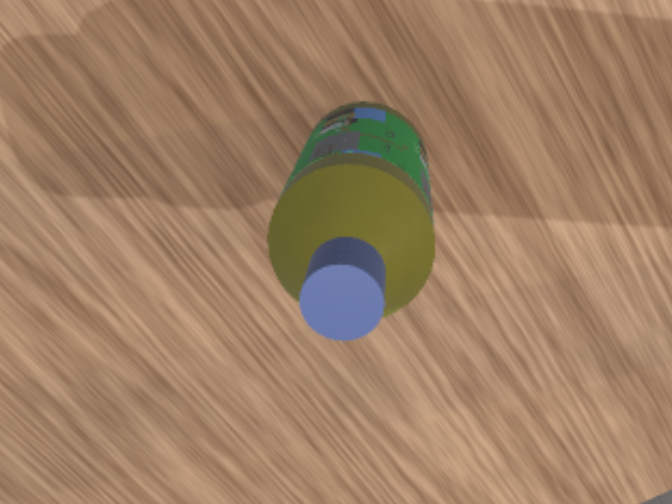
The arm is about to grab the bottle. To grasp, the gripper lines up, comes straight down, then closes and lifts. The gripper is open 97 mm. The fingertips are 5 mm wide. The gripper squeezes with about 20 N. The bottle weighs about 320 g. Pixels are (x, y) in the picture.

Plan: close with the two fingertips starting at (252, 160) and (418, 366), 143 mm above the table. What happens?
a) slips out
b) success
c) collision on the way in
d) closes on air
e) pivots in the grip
b
